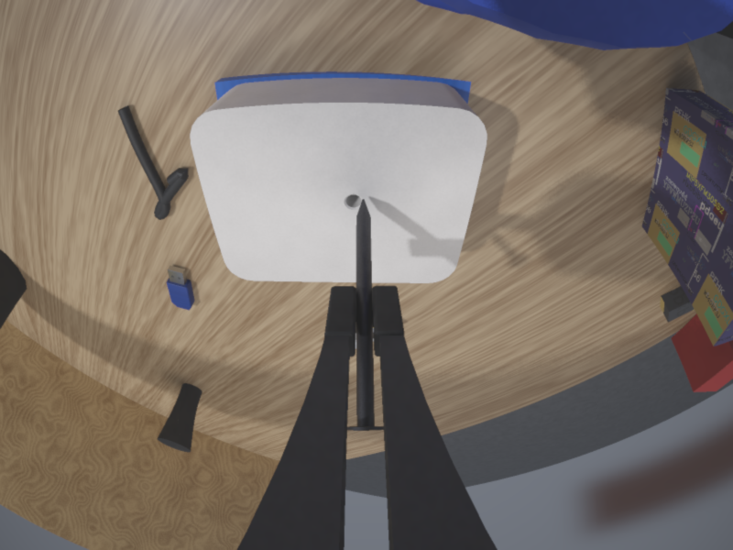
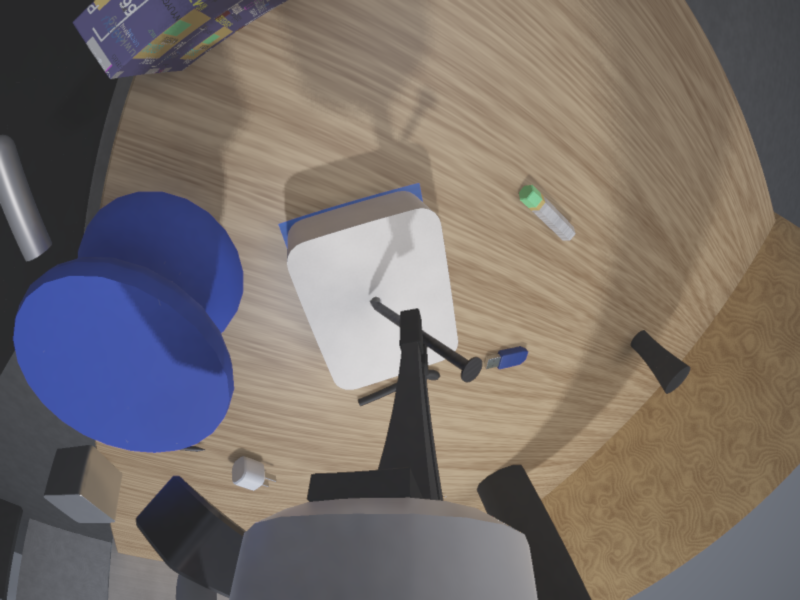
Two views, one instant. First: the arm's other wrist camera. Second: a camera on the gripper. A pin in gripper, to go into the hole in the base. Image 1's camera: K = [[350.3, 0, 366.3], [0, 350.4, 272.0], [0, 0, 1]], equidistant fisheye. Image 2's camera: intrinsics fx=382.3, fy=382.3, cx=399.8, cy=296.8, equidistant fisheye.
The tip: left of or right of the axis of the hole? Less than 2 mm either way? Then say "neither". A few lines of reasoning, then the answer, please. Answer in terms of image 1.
Tip at [363, 199], hole at [353, 202]
Gap along the axis ≈ 2.9 mm
Pushed straight in, it lands at [363, 195]
Its miss has a component of 9.6 px right
Scale that way ≈ 2.75 px/mm
Offset = 9.6 / 2.75 = 3.5 mm
Final answer: Right
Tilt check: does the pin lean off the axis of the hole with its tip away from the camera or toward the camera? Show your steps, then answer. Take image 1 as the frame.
Tip at [363, 199]
50 mm back along its center line: [364, 339]
If it were straight, that would be at [363, 310]
The difference has a component of 39.0 px away from the camera
At about 2.17 px/mm, that's 39.0 / 2.17 = 18.0 mm
Its rear end leans asin(18.0 / 50) = 21° that way, so its tip points toward the camera
Final answer: Toward
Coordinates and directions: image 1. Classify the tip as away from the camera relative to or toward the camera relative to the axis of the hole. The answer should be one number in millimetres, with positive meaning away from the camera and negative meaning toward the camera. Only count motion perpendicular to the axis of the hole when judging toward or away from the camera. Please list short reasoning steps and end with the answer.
Image 1: tip at [363, 199], hole at [353, 202]
Image 2: tip at [369, 301], hole at [375, 301]
Let g be the gap along the axis, d the offset away from image 1's camera, and s the offset to the right in image 1
s ≈ 3.5 mm
In image 1 it looks -1.1 mm out along the axis: 0.55 g + 0.83 d - 0.02 s = -1.1
In image 2 it looks -2.7 mm across the axis (right is positive): 1.0 d + 0.1 s = -2.7
Solving: g = 2.7 mm, d = -3.1 mm
Final answer: -3.1
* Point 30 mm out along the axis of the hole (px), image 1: [351, 257]
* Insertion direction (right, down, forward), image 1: [-0.01, -0.71, 0.71]
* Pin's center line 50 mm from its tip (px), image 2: [429, 341]
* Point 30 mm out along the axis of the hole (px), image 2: [388, 333]
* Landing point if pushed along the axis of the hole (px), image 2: [368, 298]
